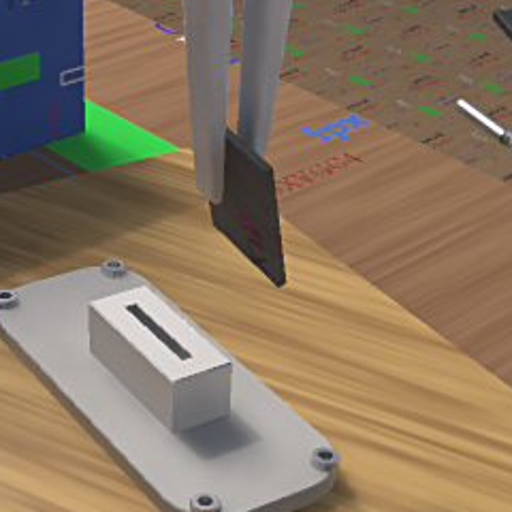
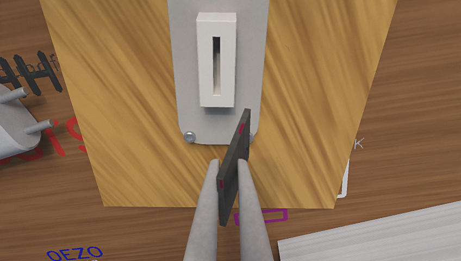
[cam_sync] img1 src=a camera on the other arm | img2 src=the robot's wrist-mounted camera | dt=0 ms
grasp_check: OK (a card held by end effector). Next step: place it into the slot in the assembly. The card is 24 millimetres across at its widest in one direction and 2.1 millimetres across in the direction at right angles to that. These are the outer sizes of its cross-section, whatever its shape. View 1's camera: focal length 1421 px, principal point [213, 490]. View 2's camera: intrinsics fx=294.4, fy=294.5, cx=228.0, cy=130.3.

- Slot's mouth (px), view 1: [158, 331]
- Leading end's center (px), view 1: [249, 254]
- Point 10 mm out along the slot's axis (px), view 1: [159, 292]
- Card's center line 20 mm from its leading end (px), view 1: [238, 183]
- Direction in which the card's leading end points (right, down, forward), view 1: [0.12, 0.56, 0.82]
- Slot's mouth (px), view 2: [216, 67]
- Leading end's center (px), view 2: [247, 133]
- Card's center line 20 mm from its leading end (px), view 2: [232, 174]
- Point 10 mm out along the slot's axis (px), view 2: [215, 77]
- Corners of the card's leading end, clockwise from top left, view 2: [245, 107], [250, 108], [249, 156], [244, 155]
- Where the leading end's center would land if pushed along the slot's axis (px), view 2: [244, 102]
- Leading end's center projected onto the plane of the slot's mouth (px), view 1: [243, 351]

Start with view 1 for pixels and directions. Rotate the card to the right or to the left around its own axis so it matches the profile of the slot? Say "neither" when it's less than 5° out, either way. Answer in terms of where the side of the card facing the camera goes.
neither

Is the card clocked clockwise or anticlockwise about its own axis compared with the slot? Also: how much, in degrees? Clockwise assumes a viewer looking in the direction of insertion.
Anticlockwise, 1°

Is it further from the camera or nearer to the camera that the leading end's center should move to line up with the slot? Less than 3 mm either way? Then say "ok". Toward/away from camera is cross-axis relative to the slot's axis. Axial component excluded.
Further

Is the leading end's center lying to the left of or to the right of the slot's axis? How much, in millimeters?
Right, 19 mm

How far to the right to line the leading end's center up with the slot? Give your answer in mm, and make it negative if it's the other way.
-19

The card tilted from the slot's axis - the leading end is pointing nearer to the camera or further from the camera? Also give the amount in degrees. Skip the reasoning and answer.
Further, 16°

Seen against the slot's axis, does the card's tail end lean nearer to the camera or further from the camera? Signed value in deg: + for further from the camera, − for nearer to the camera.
-16

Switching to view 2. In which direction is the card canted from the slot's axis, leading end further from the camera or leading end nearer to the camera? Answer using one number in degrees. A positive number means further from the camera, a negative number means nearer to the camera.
-8

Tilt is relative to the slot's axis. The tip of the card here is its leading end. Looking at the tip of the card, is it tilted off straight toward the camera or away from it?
Toward
